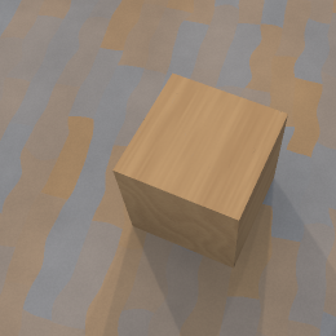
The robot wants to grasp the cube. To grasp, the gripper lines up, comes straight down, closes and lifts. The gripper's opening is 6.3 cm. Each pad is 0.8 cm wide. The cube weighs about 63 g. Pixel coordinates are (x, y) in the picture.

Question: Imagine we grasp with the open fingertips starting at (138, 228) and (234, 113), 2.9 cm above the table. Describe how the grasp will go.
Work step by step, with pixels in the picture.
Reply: Way in: clear.
The fingers overlap it by 1.8 cm from their tips.
Width at the pads: 4.9 cm
Once gripped, the pads press on it about 10° from head-on.
Weight: about 63 g
Center of mass: (204, 174), 0.5 cm horizontally from the middle of where it's gripped
The pads can hold that.
Answer: It's held firmly, and lifts cleanly.
